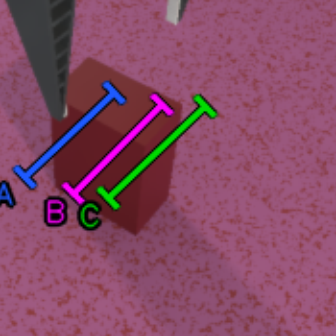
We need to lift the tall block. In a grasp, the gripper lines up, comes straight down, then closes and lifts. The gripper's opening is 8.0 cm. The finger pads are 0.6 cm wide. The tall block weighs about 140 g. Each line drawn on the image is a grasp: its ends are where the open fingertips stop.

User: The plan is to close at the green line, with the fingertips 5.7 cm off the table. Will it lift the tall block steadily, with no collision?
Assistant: Yes.
